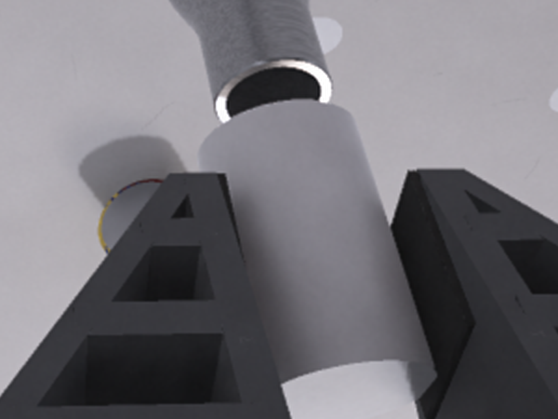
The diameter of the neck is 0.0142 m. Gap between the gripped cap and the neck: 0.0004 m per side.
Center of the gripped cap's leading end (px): [276, 144]
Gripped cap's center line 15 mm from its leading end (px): [308, 263]
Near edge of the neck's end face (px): [263, 62]
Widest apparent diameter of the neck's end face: 121 px
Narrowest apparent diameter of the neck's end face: 74 px
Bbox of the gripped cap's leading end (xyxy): [196, 98, 356, 185]
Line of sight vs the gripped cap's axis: 60.4 degrees
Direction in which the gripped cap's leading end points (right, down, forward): [-0.11, -0.83, 0.55]
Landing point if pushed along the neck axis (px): [261, 87]
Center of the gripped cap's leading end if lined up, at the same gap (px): [288, 155]
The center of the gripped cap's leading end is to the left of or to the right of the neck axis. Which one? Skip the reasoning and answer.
Left
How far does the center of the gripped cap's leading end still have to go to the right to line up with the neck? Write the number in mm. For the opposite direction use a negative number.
1
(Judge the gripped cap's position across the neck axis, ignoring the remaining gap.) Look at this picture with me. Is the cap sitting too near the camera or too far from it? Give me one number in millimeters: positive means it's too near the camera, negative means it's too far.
+3 mm
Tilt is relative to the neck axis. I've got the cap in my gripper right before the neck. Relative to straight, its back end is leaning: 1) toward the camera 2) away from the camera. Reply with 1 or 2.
2
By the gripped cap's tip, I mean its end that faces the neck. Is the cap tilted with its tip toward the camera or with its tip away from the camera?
It's tilted 6.9° with its tip toward the camera.
